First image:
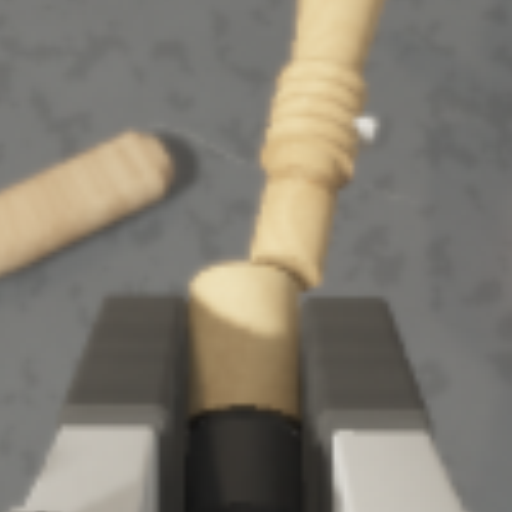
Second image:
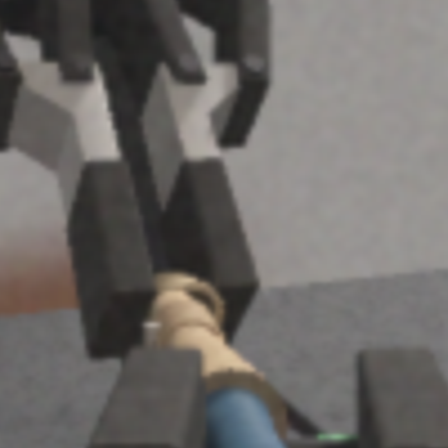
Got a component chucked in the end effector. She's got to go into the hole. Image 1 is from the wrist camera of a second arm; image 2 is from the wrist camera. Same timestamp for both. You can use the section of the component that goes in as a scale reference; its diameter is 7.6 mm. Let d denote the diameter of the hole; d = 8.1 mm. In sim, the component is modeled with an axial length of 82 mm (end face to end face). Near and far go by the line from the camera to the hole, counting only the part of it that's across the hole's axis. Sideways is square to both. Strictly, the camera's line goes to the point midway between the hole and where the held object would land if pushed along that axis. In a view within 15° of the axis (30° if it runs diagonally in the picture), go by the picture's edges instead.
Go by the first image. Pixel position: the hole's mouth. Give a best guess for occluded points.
[244, 285]
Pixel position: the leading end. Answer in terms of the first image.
[285, 272]
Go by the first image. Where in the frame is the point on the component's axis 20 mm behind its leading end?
[317, 115]
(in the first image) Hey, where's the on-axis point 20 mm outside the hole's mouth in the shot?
[245, 117]
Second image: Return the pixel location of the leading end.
[173, 312]
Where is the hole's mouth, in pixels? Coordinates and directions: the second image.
[194, 314]
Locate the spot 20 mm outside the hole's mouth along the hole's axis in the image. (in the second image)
[236, 335]
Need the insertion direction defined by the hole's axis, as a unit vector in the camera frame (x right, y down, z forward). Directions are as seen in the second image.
[-0.35, 0.08, 0.93]
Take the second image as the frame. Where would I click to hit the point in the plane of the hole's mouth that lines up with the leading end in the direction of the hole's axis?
[171, 311]
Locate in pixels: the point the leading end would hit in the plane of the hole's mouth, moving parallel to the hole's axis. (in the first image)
[285, 282]
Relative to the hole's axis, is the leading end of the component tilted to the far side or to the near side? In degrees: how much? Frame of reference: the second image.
9° to the far side
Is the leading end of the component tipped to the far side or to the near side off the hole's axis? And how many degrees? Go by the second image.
9° to the far side
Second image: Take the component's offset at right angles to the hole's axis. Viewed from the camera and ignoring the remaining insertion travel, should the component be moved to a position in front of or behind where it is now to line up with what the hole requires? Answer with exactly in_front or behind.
behind
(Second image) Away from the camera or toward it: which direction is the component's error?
Toward the camera.
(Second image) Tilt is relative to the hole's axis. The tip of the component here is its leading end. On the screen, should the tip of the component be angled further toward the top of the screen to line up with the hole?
No
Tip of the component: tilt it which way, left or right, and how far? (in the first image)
11° to the right
